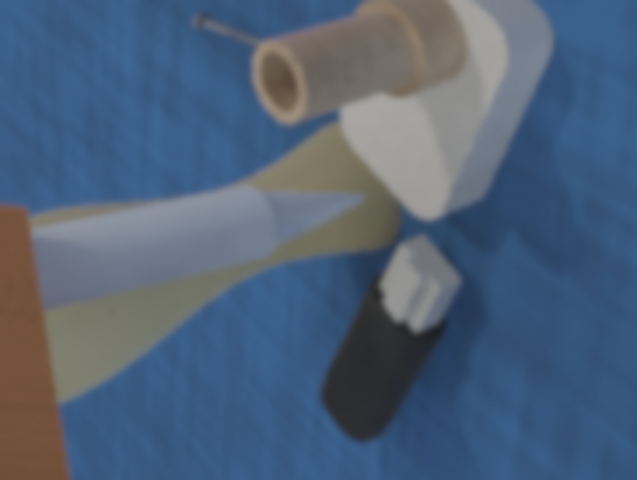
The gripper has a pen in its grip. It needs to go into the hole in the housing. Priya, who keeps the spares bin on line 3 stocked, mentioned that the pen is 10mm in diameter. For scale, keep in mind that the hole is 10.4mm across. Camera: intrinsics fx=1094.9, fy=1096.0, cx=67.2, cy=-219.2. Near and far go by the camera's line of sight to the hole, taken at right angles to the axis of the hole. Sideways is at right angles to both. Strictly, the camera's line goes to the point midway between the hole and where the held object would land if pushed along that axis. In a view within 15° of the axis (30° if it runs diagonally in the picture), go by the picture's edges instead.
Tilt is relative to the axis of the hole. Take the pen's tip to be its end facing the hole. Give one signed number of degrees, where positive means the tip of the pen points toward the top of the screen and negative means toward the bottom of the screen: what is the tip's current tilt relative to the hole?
-7
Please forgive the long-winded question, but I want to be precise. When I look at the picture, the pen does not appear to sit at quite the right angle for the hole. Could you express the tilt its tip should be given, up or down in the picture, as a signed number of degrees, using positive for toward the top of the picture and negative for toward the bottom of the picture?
+7°
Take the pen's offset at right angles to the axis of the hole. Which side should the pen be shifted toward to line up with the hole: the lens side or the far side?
the far side
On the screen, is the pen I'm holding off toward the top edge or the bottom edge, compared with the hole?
bottom
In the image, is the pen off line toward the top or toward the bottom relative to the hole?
Toward the bottom
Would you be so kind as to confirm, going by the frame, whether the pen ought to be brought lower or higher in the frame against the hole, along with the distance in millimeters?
Higher, 21.1 mm
